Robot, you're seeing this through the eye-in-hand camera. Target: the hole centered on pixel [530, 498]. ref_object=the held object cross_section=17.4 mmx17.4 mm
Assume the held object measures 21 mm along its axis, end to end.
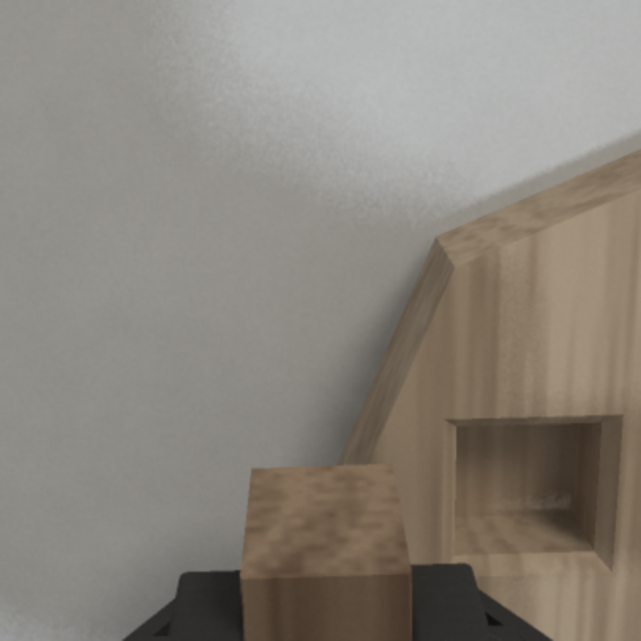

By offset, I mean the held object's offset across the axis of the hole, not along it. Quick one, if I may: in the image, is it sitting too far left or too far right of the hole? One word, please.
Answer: left
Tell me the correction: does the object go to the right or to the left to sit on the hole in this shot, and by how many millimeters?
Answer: To the right, 26.5 millimeters
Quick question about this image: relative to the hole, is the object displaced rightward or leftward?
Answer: It's displaced leftward.
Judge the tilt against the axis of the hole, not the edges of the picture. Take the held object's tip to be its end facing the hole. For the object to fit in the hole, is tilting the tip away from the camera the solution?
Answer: Yes
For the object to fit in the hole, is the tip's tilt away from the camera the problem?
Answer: No
